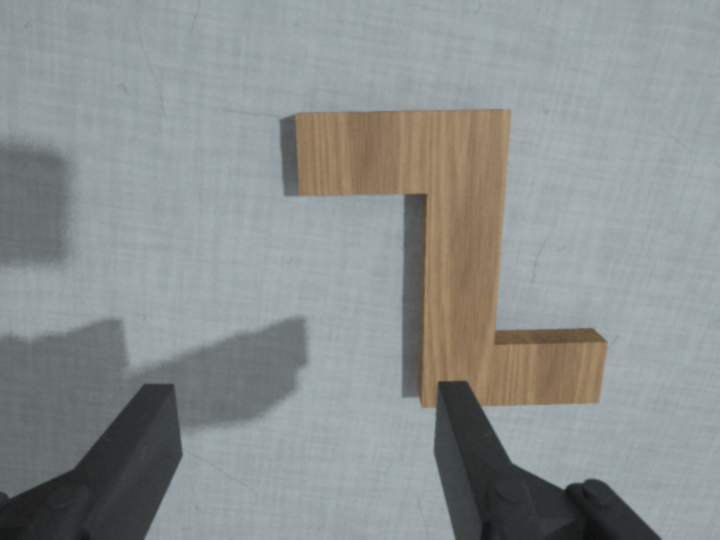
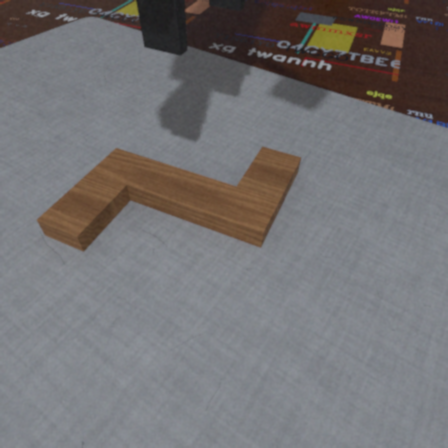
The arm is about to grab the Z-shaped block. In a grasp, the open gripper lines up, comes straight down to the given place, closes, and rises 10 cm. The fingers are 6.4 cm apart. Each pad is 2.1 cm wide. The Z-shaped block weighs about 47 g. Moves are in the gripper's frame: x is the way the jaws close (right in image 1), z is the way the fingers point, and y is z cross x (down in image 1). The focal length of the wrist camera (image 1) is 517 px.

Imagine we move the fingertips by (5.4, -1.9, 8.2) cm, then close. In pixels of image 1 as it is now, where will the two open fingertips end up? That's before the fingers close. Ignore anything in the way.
(379, 253) and (542, 252)

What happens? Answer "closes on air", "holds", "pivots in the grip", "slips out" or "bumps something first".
holds

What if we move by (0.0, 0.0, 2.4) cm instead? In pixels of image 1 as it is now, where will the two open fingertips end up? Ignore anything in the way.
(204, 371) and (421, 369)

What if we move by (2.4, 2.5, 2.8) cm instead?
(289, 435) and (490, 432)

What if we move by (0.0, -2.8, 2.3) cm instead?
(193, 284) and (426, 283)
